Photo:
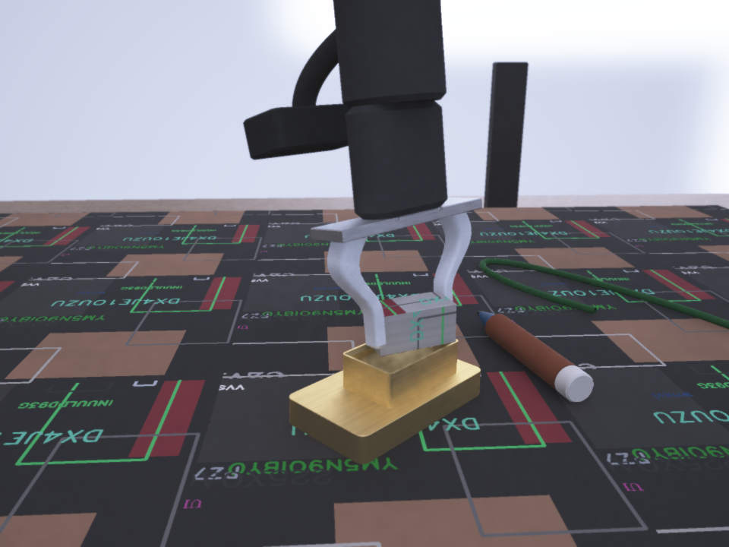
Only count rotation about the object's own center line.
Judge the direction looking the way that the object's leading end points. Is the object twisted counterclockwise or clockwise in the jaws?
Clockwise
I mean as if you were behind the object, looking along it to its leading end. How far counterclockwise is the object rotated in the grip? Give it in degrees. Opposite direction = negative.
-24
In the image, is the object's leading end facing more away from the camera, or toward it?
Away
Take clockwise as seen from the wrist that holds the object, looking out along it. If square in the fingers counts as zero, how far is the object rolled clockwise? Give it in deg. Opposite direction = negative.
24
